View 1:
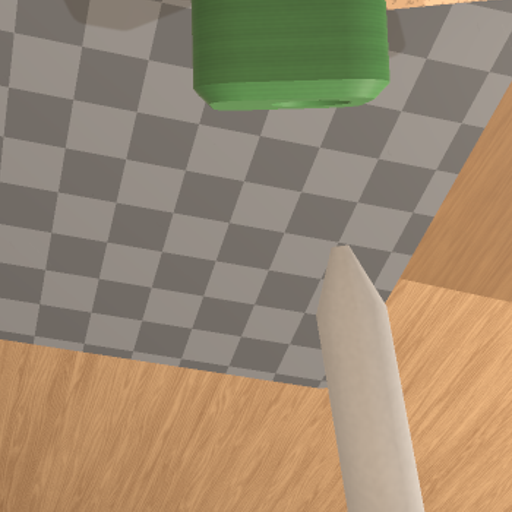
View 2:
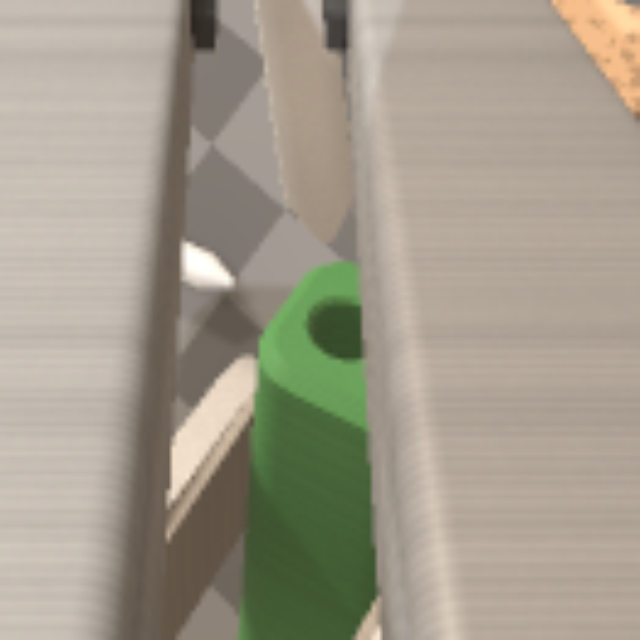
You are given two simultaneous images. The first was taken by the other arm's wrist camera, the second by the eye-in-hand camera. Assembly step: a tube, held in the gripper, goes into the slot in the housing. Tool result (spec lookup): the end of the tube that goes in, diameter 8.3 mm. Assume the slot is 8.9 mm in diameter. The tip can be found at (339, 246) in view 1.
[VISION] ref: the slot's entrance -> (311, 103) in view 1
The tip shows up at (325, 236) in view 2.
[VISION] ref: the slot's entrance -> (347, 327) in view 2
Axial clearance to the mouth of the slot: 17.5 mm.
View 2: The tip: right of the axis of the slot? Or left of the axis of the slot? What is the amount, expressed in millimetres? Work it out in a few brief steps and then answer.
Tip at (325, 236), slot at (347, 327)
Gap along the axis ≈ 17.5 mm
Pushed straight in, it lands at (315, 340)
Its miss has a component of 29.9 px left
Scale that way ≈ 8.16 px/mm
Offset = 29.9 / 8.16 = 3.7 mm
=> left, 3.7 mm
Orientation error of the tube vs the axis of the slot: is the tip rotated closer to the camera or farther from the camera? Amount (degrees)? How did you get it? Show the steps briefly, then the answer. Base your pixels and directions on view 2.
If it were straight, the tube would be seen about 45° from end-on
It's seen about 41° from end-on
Its rear end leans 45 - 41 = 4° closer to the camera, so its tip points farther from the camera
=> farther, 4°
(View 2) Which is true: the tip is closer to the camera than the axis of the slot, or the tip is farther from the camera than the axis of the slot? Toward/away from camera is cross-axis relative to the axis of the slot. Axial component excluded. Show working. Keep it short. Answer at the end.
View 2: tip at (325, 236), slot at (347, 327)
View 1: tip at (339, 246), slot at (311, 103)
Let g be the gap along the axis, d the offset away from view 2's camera, and s the offset to the right in view 2
s ≈ -3.7 mm
In view 2 it looks 9.5 mm out along the axis: 0.66 g + 0.75 d + 0.01 s = 9.5
In view 1 it looks 17.2 mm out along the axis: 1.0 g + 0.07 d + 0.02 s = 17.2
Solving: g = 17.5 mm, d = -2.6 mm
=> closer
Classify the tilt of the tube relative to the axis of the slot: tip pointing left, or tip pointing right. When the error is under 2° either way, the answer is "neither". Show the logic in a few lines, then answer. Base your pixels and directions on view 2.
Tip at (325, 236)
30 mm back along its center line: (299, 43)
If it were straight, that would be at (345, 31)
The difference has a component of 44.0 px left
At about 9.4 px/mm, that's 44.0 / 9.4 = 4.7 mm
Its rear end leans asin(4.7 / 30) = 9° that way, so its tip points right
=> right
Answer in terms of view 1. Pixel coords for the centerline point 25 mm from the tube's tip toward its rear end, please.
(379, 474)
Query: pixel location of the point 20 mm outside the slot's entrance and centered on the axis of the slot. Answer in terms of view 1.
(317, 263)
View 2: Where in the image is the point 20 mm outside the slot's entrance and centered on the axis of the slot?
(360, 207)
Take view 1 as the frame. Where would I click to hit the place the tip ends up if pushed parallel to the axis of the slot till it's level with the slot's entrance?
(333, 100)
